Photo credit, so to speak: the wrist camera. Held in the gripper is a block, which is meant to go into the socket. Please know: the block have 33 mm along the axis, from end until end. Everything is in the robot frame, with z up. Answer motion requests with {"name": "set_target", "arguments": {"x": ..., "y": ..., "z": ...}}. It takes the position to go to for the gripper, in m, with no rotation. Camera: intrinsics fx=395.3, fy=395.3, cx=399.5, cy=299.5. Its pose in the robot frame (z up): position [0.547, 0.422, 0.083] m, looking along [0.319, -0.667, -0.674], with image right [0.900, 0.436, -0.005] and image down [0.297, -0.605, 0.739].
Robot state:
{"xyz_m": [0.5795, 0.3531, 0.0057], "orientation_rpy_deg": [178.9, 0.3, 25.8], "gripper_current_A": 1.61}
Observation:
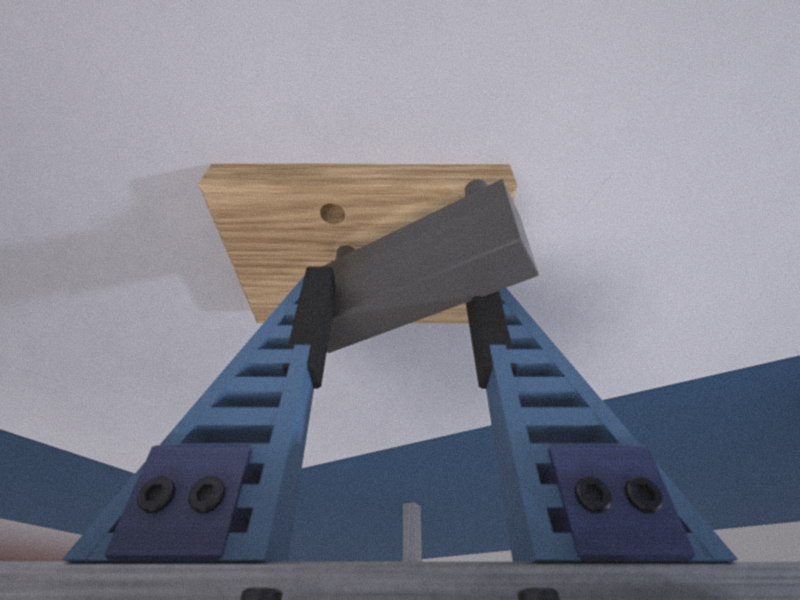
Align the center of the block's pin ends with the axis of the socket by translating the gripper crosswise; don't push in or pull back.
{"name": "set_target", "arguments": {"x": 0.5792, "y": 0.3537, "z": 0.0057}}
